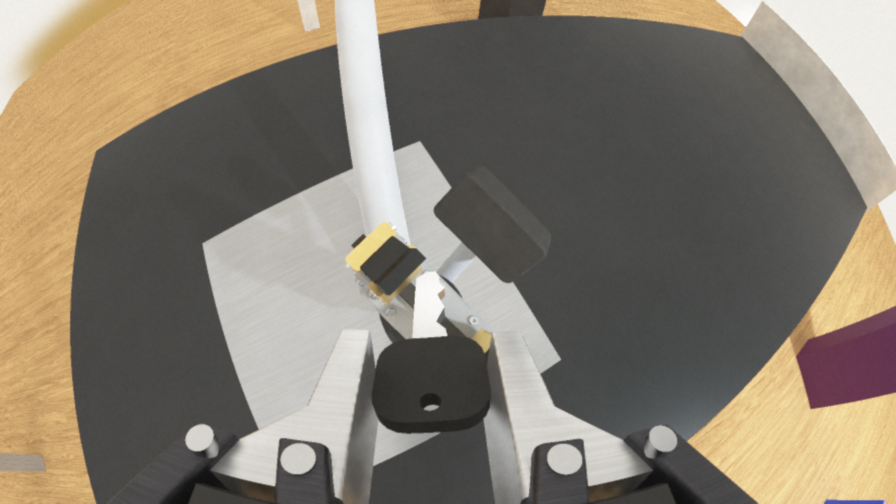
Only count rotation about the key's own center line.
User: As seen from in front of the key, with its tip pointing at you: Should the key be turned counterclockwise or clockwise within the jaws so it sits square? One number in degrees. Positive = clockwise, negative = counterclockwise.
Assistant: -6
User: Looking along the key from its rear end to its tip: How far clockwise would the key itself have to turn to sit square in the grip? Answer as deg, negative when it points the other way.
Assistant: 6
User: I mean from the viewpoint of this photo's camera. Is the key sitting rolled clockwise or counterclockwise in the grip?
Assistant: counterclockwise
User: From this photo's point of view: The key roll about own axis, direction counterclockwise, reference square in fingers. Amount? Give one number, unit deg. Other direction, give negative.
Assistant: 6
